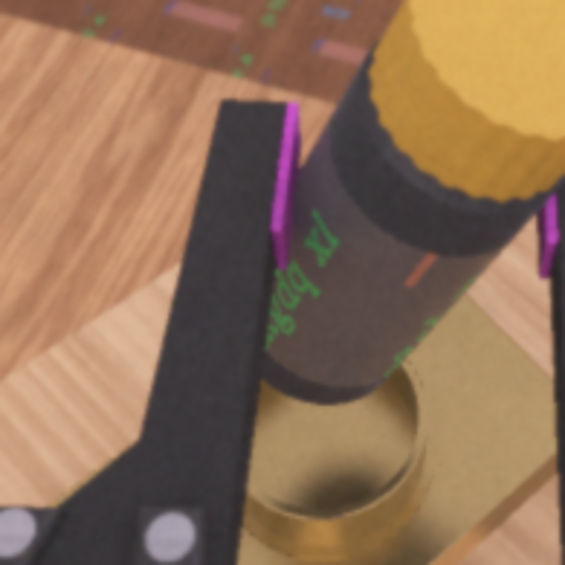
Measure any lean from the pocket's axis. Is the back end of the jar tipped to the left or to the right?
right

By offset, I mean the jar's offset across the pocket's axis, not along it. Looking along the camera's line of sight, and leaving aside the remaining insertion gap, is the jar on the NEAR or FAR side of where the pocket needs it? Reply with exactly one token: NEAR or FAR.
FAR
